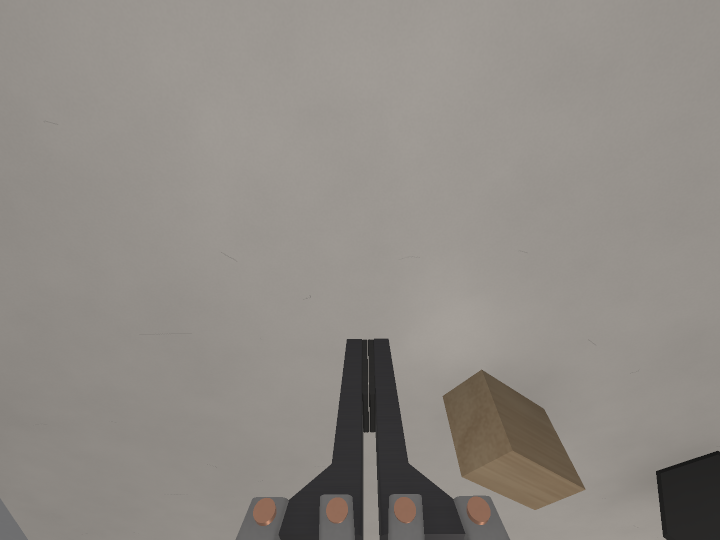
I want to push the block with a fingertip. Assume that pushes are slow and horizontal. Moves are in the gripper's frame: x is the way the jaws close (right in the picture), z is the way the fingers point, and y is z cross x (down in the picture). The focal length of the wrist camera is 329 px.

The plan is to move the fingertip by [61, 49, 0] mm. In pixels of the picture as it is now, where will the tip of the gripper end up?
[508, 434]

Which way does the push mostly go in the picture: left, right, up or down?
right

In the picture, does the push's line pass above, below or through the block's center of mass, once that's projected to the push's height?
Above it

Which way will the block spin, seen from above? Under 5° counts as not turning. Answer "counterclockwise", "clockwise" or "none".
clockwise
